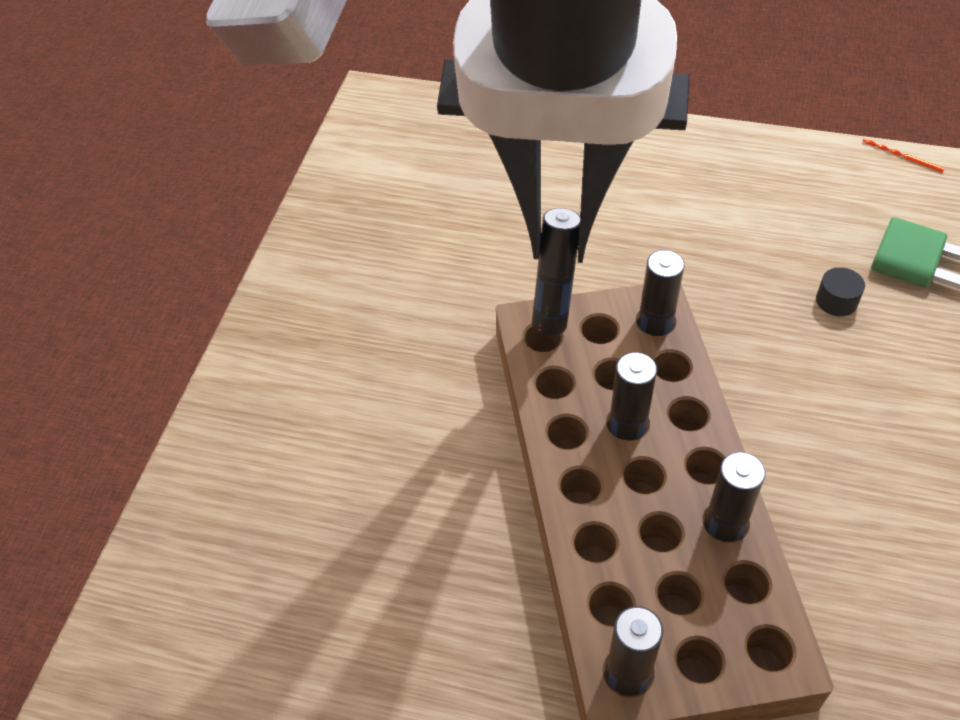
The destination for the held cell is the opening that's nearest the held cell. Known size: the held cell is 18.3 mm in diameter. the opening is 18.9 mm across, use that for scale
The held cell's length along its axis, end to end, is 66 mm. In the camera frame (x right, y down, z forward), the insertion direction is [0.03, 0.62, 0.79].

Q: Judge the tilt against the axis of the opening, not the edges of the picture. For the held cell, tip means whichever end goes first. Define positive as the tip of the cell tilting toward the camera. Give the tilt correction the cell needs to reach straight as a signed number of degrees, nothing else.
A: -10
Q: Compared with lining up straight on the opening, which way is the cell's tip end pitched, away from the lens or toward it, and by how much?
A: Toward the lens, 10°
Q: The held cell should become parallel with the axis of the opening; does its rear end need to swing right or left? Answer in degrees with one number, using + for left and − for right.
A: 4
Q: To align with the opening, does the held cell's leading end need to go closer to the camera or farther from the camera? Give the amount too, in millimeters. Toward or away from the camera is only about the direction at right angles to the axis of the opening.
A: closer, 1.8 mm
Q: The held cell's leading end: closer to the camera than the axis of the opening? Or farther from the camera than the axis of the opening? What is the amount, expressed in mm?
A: farther, 1.8 mm
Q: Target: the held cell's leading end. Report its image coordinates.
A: (549, 324)
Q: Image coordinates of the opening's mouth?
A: (542, 336)
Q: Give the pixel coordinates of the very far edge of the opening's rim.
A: (543, 322)
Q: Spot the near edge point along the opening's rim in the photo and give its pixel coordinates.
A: (542, 350)
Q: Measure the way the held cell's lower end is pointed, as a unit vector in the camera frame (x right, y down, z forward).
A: [-0.05, 0.74, 0.67]
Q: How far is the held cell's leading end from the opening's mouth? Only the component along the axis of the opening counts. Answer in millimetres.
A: 7.6 mm
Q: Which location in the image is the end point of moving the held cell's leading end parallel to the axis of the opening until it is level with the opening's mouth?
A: (548, 334)
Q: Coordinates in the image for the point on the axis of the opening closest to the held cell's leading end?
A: (543, 327)
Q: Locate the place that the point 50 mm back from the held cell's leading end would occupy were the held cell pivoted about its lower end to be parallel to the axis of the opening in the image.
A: (552, 256)
